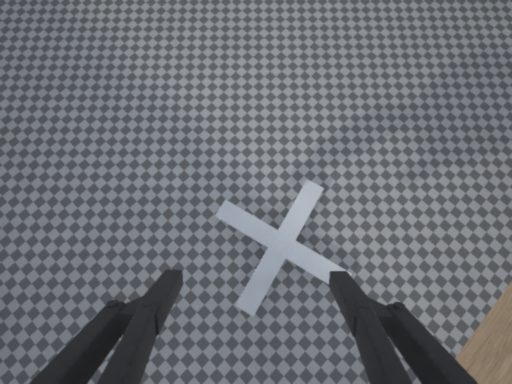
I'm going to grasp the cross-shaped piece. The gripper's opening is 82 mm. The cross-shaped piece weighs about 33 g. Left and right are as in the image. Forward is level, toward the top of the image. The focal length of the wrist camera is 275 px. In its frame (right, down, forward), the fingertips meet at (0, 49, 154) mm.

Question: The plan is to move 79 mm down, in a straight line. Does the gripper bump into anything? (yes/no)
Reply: yes
